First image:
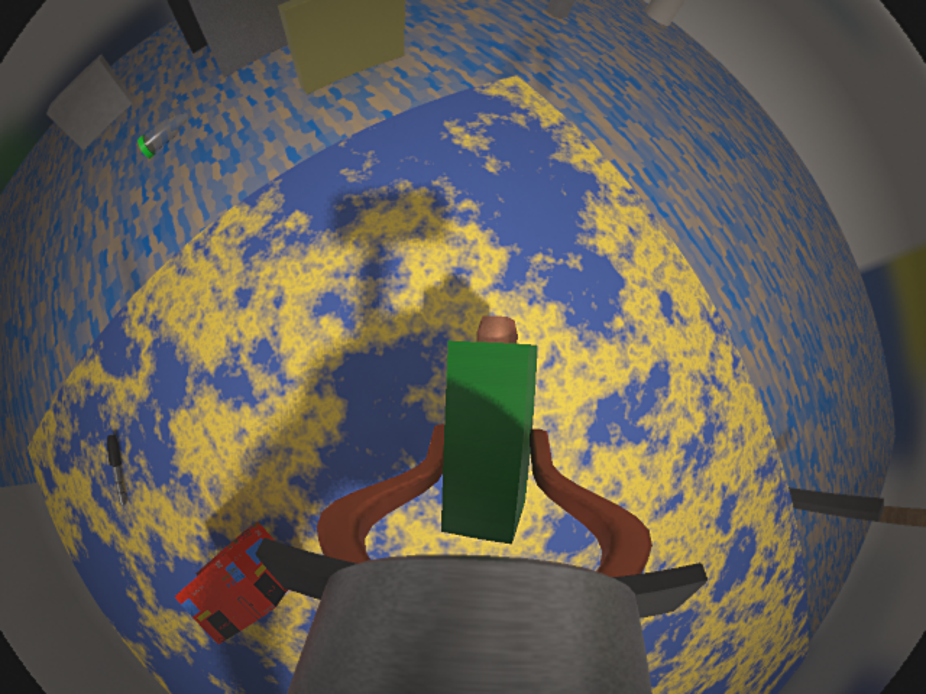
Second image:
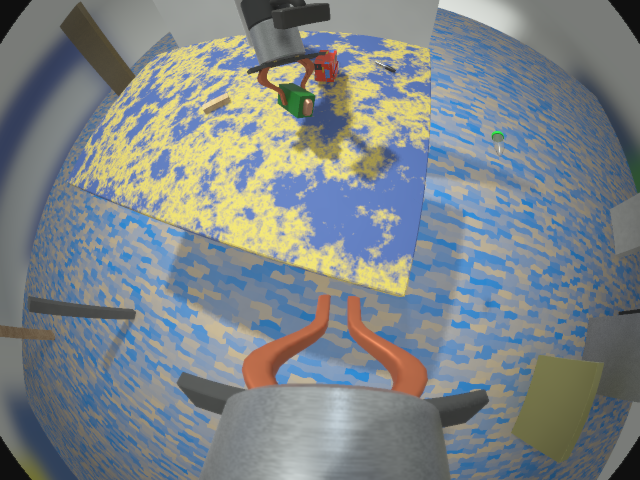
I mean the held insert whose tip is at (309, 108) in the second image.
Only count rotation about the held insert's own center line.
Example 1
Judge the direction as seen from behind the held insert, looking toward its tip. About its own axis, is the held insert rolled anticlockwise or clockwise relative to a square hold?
Anticlockwise

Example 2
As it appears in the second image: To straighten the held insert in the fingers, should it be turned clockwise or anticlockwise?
Anticlockwise

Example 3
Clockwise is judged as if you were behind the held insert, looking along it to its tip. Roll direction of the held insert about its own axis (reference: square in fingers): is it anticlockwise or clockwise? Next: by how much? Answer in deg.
Anticlockwise, 12°

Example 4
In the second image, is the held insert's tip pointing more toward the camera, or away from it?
Toward

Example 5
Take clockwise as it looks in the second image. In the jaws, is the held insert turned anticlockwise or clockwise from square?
Clockwise
